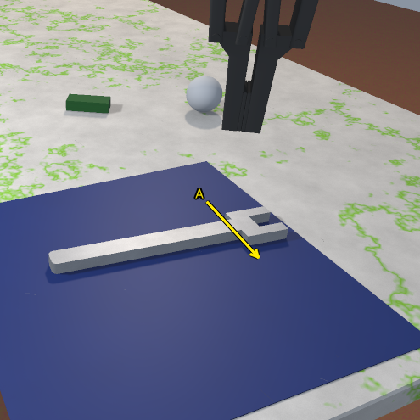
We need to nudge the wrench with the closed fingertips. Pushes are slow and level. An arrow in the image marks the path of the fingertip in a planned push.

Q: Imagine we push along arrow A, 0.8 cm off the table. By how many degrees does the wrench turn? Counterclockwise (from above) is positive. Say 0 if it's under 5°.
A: -31
